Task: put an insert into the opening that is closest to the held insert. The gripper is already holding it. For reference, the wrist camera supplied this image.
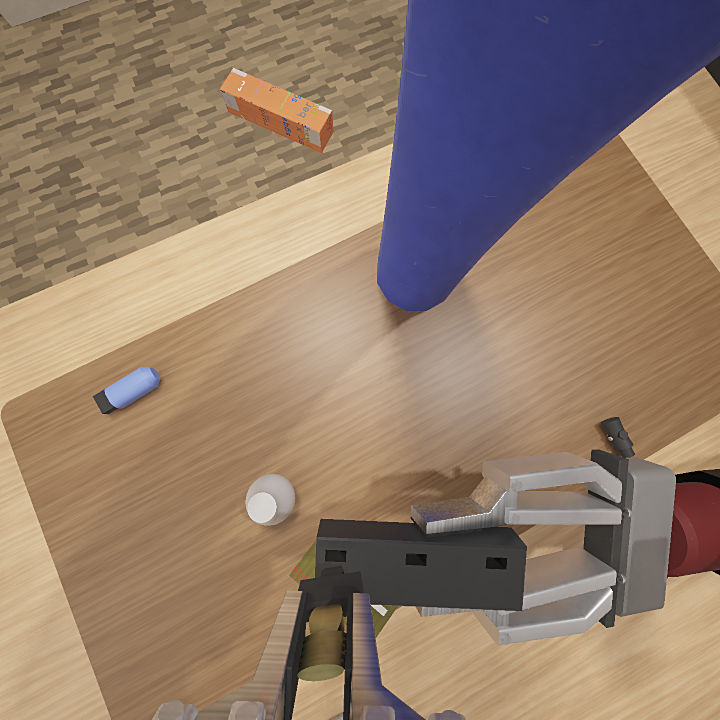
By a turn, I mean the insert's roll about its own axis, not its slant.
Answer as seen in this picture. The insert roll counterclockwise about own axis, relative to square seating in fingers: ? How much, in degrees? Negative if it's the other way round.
12
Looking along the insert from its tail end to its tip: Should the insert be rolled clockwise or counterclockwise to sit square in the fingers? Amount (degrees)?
clockwise, 12°
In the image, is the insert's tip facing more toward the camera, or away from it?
away
